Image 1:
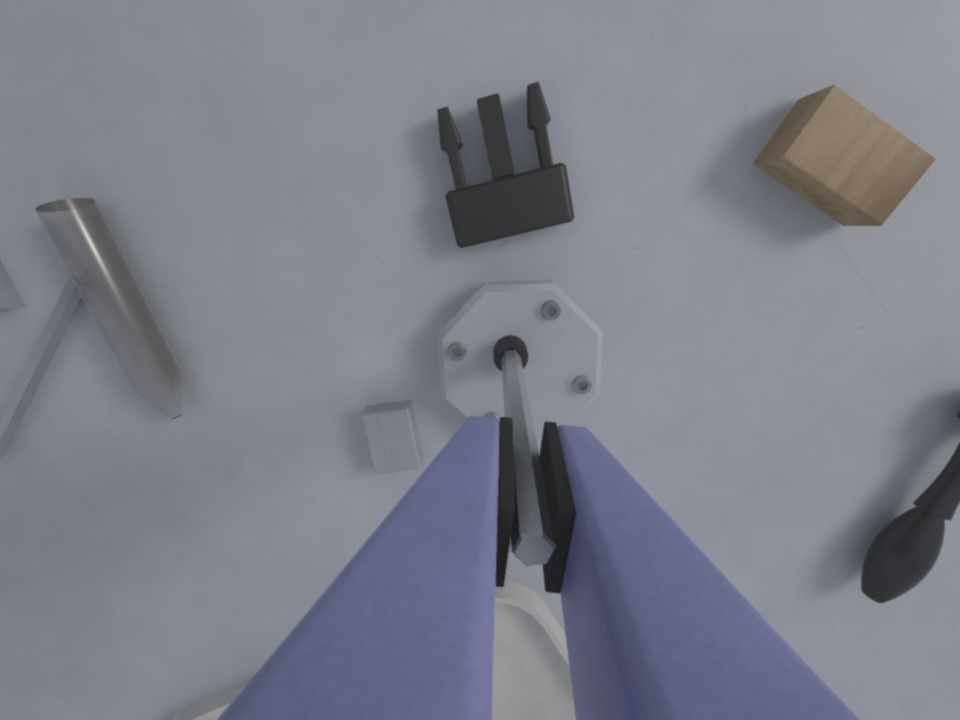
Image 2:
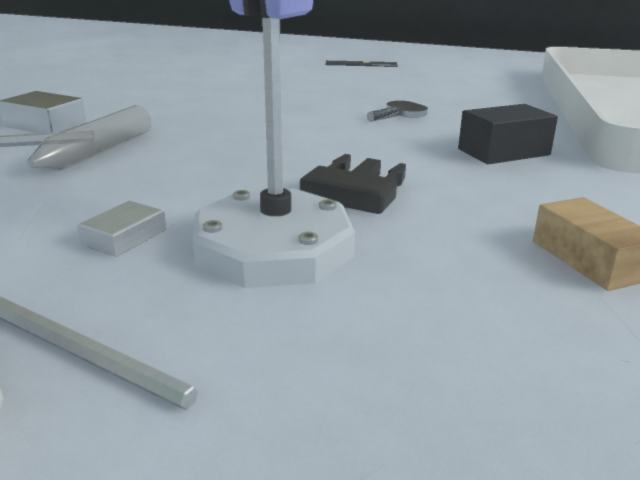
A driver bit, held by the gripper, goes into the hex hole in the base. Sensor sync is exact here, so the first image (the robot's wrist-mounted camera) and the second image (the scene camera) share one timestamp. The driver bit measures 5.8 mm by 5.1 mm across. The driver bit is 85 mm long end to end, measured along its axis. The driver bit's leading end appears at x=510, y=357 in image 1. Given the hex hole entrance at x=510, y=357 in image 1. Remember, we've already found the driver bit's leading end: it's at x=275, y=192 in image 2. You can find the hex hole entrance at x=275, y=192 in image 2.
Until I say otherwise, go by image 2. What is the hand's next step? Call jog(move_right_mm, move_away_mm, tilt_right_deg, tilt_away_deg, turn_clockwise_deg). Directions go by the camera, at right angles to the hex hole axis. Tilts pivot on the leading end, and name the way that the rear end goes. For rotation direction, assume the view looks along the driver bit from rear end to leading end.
jog(0.0, 0.0, 0, 0, -15)
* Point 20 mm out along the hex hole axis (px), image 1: x=513, y=379
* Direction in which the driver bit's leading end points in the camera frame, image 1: [0.03, -0.30, 0.95]
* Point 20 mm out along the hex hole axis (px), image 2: x=274, y=137
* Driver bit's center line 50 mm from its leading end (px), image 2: x=271, y=43
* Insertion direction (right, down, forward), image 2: [-0.02, 0.90, 0.44]
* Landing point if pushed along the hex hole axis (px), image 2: x=275, y=192
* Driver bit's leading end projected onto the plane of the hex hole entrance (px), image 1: x=510, y=357
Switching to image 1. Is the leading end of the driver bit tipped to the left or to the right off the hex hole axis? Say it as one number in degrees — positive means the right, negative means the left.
0
